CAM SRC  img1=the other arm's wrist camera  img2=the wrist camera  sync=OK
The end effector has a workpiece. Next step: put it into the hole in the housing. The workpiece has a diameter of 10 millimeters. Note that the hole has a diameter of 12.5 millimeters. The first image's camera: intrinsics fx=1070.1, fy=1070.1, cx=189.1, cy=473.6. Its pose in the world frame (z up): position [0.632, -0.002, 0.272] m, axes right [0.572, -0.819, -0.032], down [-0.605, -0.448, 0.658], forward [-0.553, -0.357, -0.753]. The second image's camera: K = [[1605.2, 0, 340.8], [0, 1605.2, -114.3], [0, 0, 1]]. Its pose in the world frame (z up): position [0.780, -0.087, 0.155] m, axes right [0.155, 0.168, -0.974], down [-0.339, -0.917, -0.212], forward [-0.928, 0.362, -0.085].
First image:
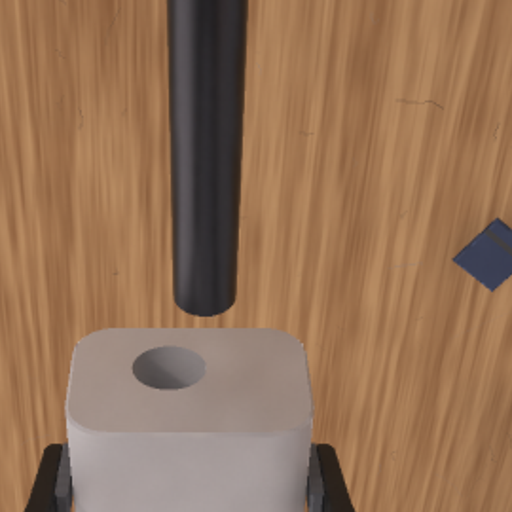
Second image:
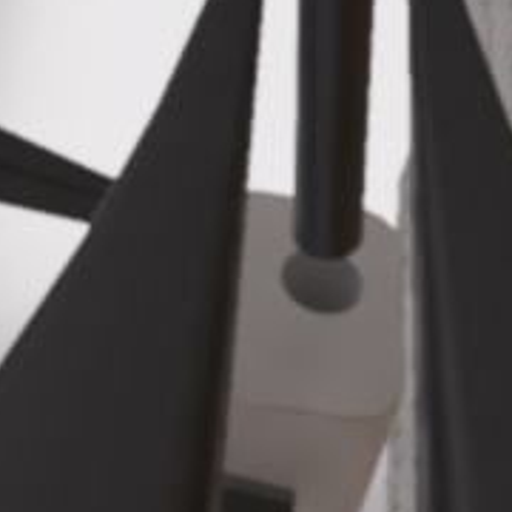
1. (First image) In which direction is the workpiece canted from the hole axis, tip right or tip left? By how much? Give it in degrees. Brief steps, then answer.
Tip at (204, 300)
30 mm back along its center line: (206, 136)
If it were straight, that would be at (206, 115)
The difference has a component of 1.0 px left
At about 7.32 px/mm, that's 1.0 / 7.32 = 0.1 mm
Its rear end leans asin(0.1 / 30) = 0° that way
Answer: 0°
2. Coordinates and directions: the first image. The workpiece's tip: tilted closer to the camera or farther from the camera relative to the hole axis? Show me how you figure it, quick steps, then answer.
If it were straight, the workpiece would be seen about 58° from end-on
It's seen about 47° from end-on
Its rear end leans 58 - 47 = 11° closer to the camera, so its tip points farther from the camera
Answer: Farther
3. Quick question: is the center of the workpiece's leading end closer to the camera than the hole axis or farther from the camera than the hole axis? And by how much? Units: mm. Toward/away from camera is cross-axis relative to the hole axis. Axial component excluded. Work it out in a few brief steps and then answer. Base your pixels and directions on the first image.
The first image: tip at (204, 300), hole at (169, 367)
The second image: tip at (327, 240), hole at (322, 280)
Let g be the gap along the axis, d the offset away from the first image's camera, and s the offset to the right in the first image
s ≈ 5.8 mm
In the first image it looks 10.4 mm out along the axis: 0.81 g + 0.59 d - 0.01 s = 10.4
In the second image it looks -0.9 mm across the axis (right is positive): 0.98 d + 0.2 s = -0.9
Solving: g = 14.4 mm, d = -2.1 mm
Answer: 2.1 mm closer
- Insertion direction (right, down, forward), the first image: [0.00, 0.75, 0.66]
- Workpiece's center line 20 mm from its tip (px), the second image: (331, 132)
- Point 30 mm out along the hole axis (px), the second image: (368, 133)
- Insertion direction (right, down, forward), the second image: [-0.21, 0.80, 0.55]
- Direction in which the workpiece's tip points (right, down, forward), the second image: [-0.03, 0.83, 0.56]
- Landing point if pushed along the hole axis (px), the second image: (306, 308)
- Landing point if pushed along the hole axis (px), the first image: (203, 375)
